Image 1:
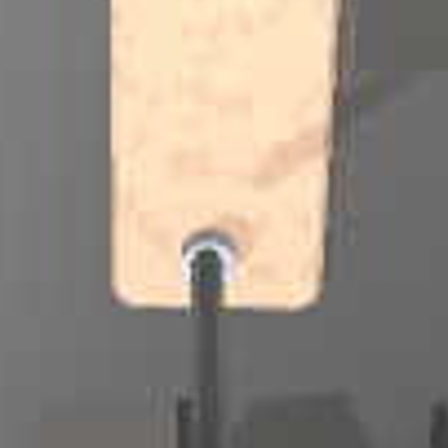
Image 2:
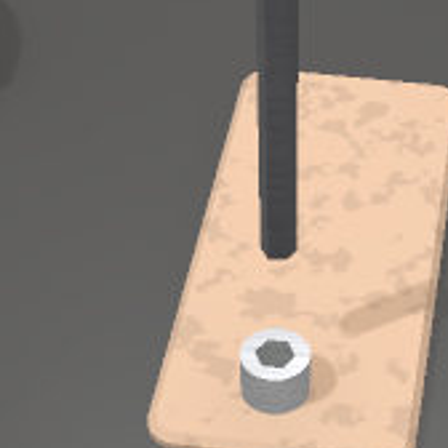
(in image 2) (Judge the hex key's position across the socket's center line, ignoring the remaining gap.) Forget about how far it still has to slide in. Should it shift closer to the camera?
Yes
